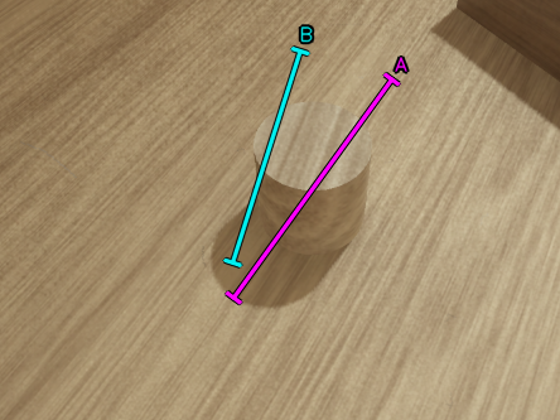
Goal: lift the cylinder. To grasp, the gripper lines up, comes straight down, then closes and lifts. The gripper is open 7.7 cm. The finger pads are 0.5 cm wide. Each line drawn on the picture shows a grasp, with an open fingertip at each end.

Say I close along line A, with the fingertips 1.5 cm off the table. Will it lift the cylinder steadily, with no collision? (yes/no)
yes
